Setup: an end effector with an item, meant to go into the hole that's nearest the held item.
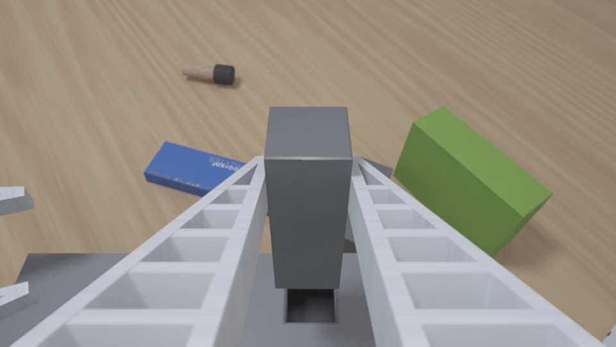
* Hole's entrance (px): (311,296)
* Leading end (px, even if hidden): (307,262)
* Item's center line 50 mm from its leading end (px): (308,166)
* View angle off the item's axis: 34°
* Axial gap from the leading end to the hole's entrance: 41 mm
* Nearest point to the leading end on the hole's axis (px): (311,254)
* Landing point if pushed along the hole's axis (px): (307,303)
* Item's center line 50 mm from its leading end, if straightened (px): (307,183)
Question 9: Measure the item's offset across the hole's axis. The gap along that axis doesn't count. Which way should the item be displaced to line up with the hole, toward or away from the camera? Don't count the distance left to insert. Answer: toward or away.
away
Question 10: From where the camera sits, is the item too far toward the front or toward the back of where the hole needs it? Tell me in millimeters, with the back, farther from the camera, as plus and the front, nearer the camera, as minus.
-3 mm
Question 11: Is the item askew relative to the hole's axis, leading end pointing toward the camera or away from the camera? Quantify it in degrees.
Toward, 8°
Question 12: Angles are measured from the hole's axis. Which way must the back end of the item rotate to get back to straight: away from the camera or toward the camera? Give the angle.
Toward the camera, 8°
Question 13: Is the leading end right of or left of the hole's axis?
Left
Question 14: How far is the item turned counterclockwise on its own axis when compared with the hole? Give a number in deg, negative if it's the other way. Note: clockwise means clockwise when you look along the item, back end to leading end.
0
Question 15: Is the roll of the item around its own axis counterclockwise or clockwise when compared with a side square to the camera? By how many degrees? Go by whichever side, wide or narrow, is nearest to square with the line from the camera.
0°
